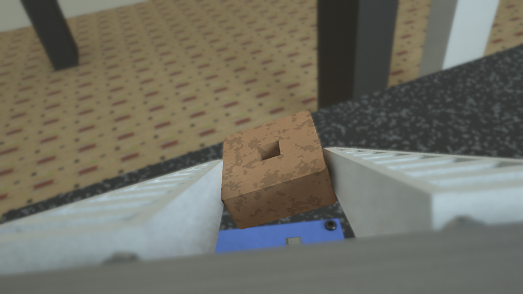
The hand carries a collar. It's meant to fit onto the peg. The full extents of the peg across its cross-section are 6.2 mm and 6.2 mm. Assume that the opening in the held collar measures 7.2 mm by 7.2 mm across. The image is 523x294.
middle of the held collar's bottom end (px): x=282, y=182
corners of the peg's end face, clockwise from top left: x=287, y=238, x=298, y=237, x=300, y=246, x=289, y=247
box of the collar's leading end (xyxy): [238, 140, 338, 231]
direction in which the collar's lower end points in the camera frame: [0.34, 0.74, 0.58]
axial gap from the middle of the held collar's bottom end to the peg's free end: 31.8 mm
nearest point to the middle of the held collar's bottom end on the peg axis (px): x=289, y=181
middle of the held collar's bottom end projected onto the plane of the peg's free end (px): x=287, y=242

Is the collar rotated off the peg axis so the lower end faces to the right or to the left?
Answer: right

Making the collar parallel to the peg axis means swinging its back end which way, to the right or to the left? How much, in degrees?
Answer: right, 14 degrees

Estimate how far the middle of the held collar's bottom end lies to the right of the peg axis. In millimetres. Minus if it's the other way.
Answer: -2.4

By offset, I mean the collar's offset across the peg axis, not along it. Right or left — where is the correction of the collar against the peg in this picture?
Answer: Right

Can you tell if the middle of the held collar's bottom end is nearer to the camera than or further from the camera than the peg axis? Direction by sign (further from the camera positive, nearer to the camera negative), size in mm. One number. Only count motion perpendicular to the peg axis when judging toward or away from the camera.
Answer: 0.2

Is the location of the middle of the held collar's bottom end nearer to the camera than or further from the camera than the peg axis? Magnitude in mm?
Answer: further, 0.2 mm
